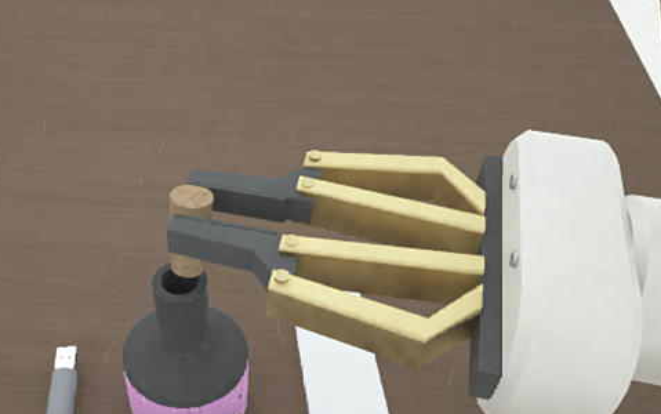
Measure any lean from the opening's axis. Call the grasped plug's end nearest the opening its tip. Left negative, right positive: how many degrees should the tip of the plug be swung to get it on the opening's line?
5.7°

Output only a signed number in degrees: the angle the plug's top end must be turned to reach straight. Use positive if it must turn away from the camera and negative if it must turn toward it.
-8.2

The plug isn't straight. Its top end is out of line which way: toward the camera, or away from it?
away

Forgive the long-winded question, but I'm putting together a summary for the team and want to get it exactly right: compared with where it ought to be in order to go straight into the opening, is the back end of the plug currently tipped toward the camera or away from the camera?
Away

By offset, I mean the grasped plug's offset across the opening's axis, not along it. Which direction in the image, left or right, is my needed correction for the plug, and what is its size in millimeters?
Left, 3.1 mm
